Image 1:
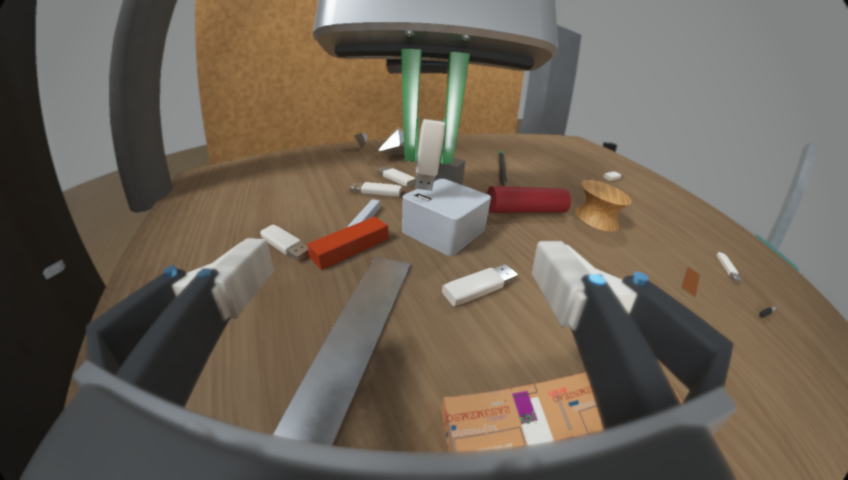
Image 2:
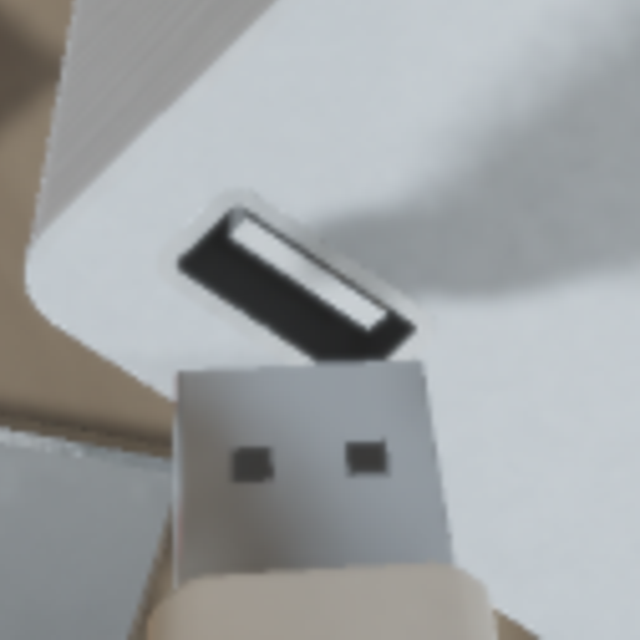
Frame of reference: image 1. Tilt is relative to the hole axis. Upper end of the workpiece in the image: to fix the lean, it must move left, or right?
left
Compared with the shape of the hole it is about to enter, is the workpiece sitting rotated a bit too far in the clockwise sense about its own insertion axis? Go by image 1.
No
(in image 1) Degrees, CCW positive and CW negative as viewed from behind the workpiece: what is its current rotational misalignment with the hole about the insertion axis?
38°
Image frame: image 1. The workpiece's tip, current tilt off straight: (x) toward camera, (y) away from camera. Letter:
y
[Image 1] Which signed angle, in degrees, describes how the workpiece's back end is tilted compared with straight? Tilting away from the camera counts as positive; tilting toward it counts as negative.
-3°
